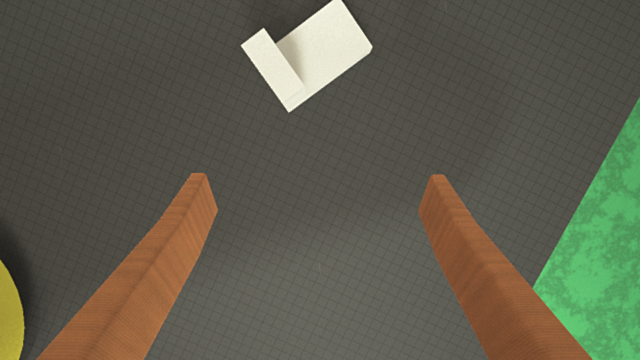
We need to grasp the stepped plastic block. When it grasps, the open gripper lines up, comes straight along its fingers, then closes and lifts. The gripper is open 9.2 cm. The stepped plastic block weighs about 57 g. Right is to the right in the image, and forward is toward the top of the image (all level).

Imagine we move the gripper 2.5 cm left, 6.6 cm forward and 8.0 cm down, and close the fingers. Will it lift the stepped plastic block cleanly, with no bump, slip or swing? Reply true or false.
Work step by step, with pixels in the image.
Open fingertips: (218, 85) and (348, 86)
Their height above the table: 2.3 cm
Way in: clear.
The fingers overlap it by 2.2 cm from their tips.
Width at the pads: 3.1 cm
Once gripped, the pads press on it head-on.
Weight: about 57 g
Center of mass: (300, 62)
The pads can hold that.
Answer: true

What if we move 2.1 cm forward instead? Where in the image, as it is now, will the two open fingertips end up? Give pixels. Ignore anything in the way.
(210, 143) and (425, 145)

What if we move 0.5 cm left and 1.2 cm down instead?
(212, 189) and (404, 191)

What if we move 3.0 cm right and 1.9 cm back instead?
(281, 236) and (489, 237)

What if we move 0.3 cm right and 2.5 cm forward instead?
(217, 135) and (432, 137)

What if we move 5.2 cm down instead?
(244, 181) and (391, 182)

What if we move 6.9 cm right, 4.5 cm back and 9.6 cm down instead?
(347, 232) and (460, 232)

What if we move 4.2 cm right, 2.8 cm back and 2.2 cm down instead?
(311, 240) and (485, 241)
